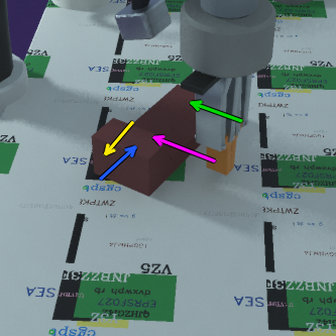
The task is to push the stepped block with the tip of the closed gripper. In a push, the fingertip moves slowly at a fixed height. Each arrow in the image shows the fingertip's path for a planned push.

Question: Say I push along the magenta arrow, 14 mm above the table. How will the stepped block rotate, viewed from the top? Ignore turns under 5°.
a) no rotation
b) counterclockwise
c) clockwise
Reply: a
